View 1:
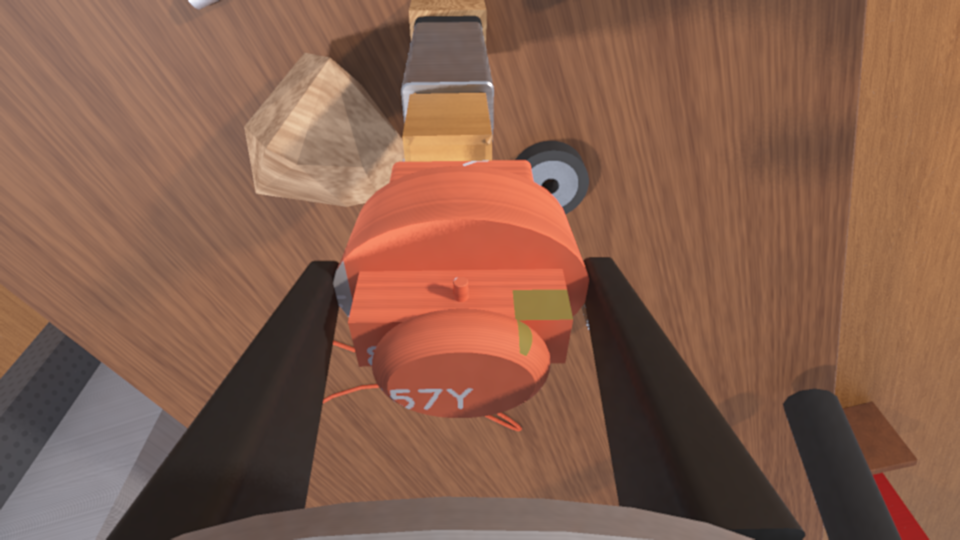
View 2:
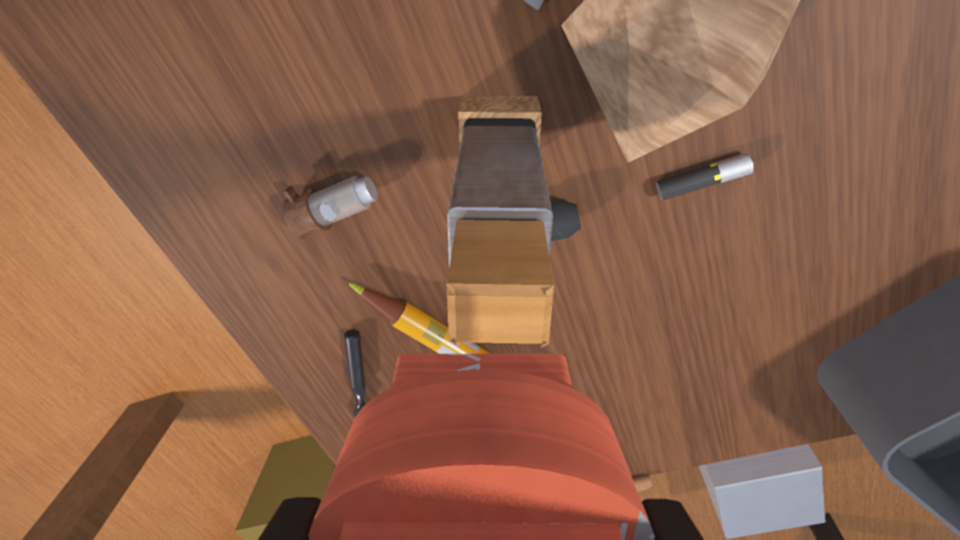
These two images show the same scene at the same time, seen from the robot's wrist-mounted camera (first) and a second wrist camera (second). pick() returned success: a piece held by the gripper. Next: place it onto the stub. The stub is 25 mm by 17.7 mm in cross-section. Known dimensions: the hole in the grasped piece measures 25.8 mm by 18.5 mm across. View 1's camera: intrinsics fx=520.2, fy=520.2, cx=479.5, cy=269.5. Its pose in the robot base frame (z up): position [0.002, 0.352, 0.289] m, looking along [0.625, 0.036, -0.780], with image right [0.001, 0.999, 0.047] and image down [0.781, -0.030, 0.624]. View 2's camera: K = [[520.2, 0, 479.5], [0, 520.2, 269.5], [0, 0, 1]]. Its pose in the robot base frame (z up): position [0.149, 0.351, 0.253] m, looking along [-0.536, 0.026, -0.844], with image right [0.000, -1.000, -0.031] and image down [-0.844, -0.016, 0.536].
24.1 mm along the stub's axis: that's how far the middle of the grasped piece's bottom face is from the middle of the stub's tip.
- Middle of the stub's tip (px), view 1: (448, 167)
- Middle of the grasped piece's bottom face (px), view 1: (462, 205)
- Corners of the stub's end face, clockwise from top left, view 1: (403, 140), (491, 138), (490, 192), (408, 194)
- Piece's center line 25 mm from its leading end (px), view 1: (462, 272)
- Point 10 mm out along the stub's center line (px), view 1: (448, 185)
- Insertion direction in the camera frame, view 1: [-0.05, -0.62, 0.78]
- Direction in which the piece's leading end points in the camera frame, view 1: [-0.02, -0.67, 0.75]
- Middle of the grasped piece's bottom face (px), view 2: (481, 401)
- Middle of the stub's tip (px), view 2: (499, 319)
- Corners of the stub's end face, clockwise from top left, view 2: (447, 289), (553, 291), (548, 348), (449, 346)
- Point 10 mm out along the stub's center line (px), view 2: (499, 347)
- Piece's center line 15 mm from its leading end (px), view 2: (481, 461)
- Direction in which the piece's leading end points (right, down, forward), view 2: [0.00, -0.49, 0.87]
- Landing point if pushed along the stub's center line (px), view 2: (484, 326)
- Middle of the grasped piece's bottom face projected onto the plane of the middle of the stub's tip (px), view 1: (461, 160)
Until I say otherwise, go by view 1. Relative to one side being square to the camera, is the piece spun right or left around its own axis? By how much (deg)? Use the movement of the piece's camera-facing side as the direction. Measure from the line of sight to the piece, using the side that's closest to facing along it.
2 degrees left
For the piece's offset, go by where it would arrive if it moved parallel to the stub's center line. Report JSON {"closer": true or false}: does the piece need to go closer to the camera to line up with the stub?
{"closer": false}
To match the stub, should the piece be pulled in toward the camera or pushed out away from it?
Pushed out
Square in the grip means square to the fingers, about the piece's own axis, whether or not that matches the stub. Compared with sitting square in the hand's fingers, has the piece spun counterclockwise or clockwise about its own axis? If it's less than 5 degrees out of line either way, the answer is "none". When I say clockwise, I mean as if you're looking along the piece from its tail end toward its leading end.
none
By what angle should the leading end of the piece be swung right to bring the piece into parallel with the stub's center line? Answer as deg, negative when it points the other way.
-1
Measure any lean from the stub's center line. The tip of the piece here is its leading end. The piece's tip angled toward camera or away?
toward
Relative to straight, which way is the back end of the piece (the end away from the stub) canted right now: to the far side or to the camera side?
Far side
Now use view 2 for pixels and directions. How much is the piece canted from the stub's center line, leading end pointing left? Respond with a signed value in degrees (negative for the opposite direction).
+1
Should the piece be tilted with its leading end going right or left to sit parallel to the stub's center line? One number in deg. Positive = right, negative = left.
+1
